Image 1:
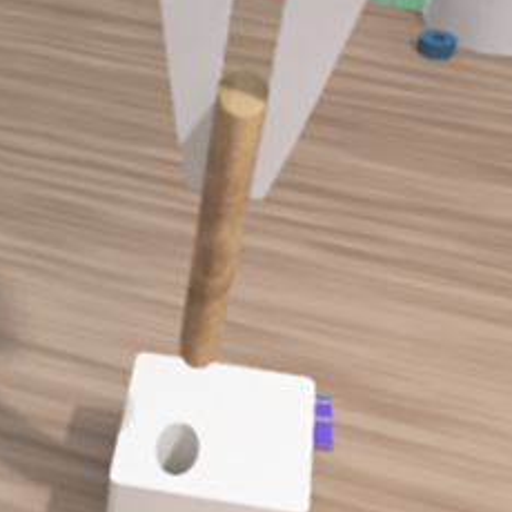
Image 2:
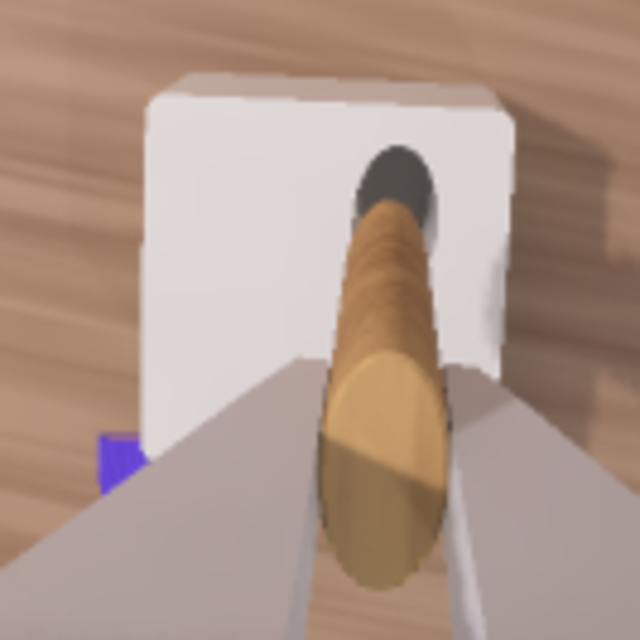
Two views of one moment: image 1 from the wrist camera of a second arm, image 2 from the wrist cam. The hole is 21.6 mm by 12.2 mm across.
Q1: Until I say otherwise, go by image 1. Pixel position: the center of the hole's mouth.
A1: (177, 448)

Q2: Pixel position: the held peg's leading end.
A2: (199, 345)

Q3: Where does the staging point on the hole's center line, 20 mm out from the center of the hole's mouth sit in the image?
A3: (186, 392)

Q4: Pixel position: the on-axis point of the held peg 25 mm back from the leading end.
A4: (214, 259)

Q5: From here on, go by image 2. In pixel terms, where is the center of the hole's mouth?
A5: (395, 221)

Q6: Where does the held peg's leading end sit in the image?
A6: (386, 282)

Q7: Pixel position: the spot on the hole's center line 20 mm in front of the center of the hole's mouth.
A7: (395, 251)

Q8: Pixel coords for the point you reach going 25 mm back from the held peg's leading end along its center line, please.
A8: (385, 338)

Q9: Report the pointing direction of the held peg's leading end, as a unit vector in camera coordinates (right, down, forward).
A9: [0.00, -0.13, 0.99]

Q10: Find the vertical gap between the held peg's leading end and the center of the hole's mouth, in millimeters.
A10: 34.7

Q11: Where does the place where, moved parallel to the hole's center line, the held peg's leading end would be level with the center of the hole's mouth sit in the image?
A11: (386, 225)

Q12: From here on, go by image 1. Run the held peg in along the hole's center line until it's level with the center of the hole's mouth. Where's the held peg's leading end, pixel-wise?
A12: (182, 447)

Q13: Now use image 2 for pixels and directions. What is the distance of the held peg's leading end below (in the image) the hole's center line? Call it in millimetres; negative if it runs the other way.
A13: 0.6

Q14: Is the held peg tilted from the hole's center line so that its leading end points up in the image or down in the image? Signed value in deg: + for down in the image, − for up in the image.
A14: 0.0

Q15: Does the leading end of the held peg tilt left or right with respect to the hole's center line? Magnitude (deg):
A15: 0.0°

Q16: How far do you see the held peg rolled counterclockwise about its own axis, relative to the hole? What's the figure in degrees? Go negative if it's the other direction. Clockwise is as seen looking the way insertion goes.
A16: 0.1

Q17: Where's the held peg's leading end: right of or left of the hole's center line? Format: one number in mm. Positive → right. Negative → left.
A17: -1.2

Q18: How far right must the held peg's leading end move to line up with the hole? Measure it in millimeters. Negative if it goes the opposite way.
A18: 1.2

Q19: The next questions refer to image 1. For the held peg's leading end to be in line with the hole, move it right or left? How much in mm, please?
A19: 1.2 mm left

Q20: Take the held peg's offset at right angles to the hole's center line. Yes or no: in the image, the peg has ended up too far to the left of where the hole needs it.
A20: No
